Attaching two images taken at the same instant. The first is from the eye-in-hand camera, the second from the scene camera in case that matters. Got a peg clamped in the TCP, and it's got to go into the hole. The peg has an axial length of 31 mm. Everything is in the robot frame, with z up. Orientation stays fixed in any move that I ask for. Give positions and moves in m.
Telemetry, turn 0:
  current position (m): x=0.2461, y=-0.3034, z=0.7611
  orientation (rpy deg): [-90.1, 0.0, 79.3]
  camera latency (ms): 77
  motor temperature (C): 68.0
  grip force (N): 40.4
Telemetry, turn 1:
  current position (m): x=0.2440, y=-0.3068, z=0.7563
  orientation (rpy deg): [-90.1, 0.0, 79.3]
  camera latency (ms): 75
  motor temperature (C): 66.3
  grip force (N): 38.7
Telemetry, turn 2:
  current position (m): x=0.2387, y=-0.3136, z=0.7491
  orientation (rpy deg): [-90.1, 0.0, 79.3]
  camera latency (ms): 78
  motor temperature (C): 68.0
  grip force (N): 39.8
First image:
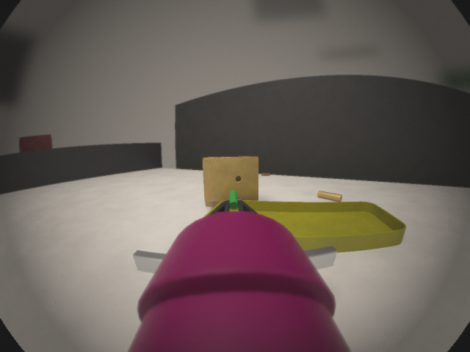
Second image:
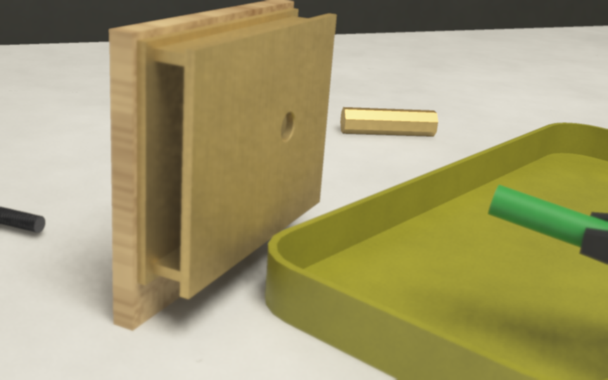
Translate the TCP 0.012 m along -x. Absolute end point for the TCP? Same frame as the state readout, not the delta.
x=0.2267, y=-0.3136, z=0.7491

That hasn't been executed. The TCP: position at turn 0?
x=0.2461, y=-0.3034, z=0.7611

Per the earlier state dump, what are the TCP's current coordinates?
x=0.2387, y=-0.3136, z=0.7491
